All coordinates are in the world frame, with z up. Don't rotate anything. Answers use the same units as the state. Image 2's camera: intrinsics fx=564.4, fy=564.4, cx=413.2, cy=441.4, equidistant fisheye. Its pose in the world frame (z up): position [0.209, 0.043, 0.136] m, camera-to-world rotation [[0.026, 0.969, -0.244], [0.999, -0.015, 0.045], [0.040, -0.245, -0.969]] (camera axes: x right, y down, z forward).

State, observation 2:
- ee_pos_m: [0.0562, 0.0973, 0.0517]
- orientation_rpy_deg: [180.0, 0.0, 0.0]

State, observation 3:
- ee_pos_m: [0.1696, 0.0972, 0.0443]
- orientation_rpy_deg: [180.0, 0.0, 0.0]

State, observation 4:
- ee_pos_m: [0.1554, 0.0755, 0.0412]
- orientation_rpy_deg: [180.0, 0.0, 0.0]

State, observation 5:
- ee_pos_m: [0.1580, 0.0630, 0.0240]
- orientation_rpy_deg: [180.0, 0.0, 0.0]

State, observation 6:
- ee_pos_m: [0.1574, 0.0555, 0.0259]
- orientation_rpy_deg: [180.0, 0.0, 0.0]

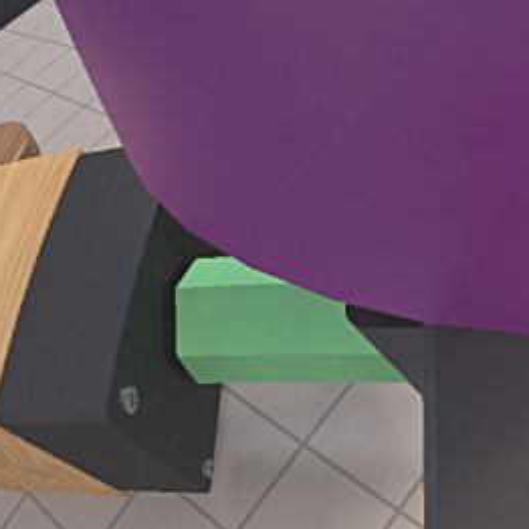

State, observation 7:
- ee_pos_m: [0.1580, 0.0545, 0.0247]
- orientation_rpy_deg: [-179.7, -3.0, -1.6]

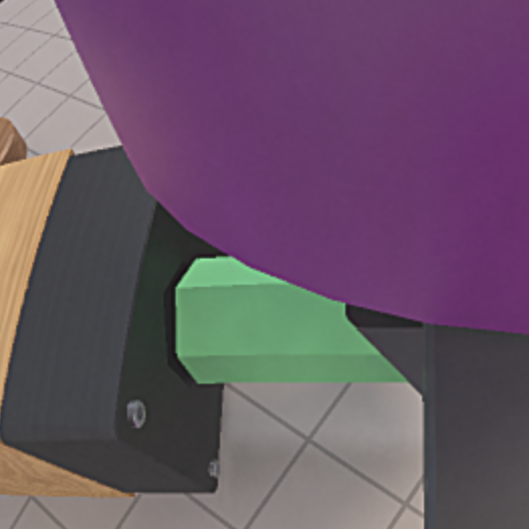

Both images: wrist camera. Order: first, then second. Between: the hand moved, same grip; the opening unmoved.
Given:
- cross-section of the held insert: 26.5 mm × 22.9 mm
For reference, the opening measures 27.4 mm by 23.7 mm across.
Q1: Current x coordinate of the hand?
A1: 0.1580 m
